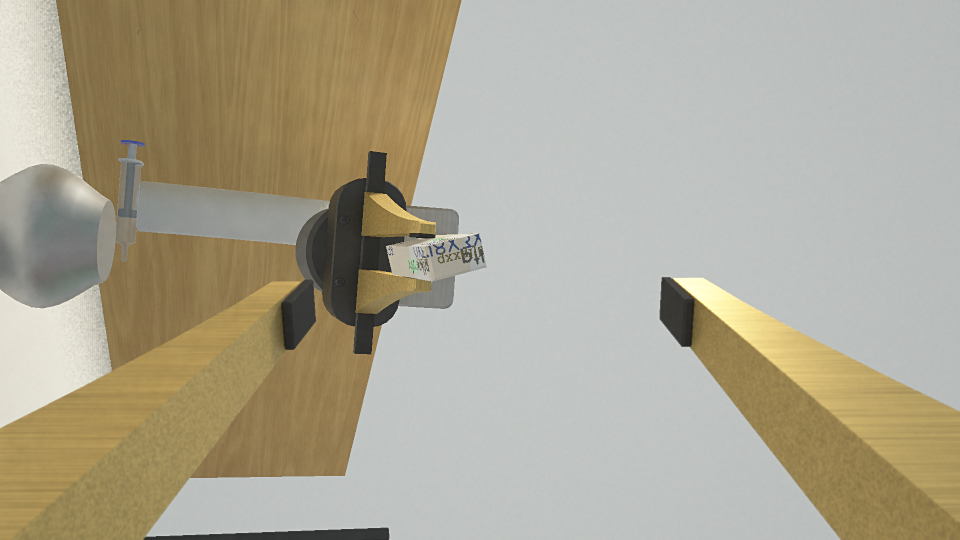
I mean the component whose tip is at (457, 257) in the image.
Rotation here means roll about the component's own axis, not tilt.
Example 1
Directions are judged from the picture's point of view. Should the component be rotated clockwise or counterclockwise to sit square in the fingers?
clockwise
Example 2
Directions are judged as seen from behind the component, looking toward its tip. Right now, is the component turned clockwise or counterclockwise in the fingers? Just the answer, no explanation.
clockwise
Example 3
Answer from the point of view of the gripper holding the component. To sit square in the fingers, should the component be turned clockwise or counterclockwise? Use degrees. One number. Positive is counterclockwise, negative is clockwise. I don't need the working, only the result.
18
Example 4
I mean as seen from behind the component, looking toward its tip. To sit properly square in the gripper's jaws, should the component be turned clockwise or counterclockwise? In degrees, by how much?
18° counterclockwise
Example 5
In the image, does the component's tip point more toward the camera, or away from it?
toward
